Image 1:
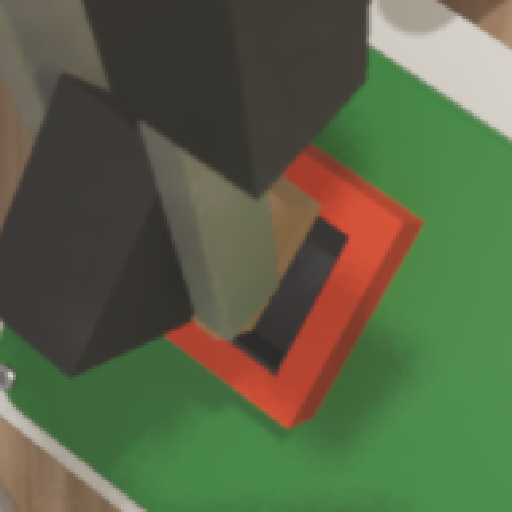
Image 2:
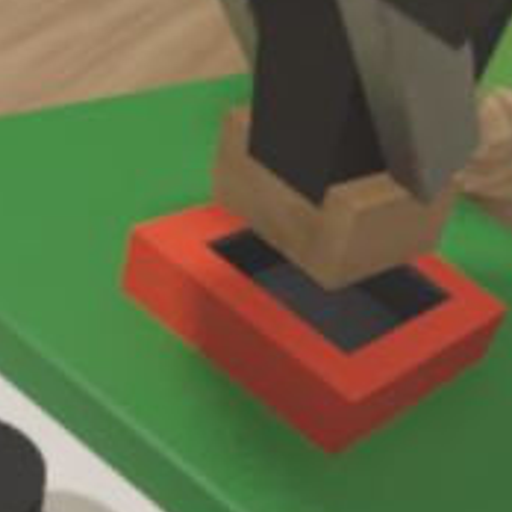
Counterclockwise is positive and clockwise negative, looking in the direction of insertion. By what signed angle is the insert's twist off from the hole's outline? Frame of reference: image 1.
-3°
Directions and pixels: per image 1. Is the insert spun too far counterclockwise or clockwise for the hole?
Clockwise
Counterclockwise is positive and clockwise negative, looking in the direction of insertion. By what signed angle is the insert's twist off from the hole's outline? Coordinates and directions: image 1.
-3°
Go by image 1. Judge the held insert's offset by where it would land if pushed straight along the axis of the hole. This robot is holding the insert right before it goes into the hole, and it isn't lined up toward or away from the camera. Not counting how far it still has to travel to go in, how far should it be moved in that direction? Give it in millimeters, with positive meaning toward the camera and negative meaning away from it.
-3.4 mm
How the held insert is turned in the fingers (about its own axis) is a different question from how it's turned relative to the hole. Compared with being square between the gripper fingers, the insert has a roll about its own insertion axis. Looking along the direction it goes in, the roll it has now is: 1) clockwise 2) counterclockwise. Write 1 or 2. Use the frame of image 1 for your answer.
1
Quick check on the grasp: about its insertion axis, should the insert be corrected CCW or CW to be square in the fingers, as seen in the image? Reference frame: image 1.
CCW
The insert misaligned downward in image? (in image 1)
No
